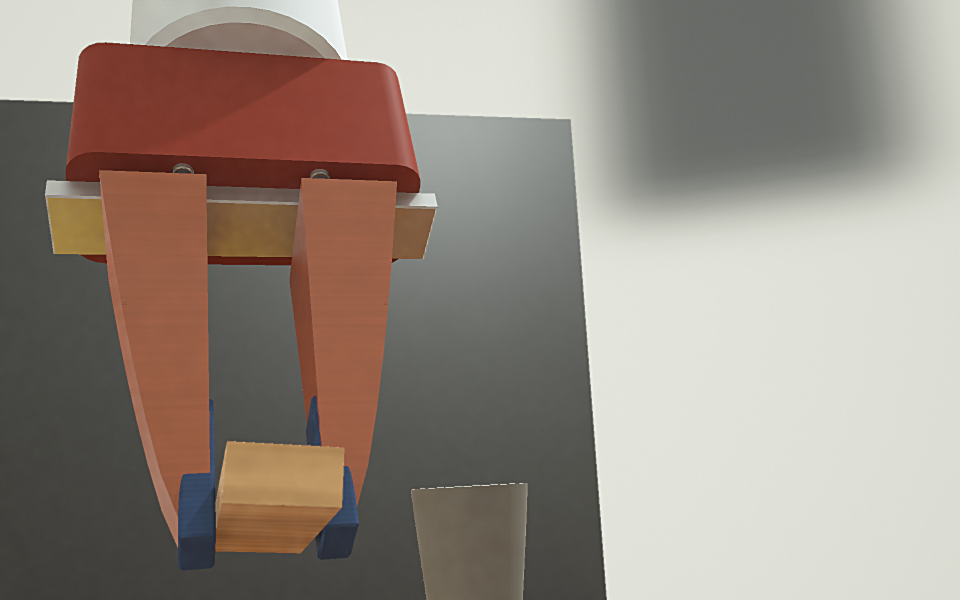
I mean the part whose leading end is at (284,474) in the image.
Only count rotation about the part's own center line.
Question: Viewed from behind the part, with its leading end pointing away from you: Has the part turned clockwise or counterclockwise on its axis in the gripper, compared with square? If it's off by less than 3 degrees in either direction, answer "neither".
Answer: Counterclockwise

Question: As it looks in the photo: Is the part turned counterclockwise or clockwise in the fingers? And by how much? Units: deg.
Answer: 6 degrees clockwise

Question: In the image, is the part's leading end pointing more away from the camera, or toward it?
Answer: Toward

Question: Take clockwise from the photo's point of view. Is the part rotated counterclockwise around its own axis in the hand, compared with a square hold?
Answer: No
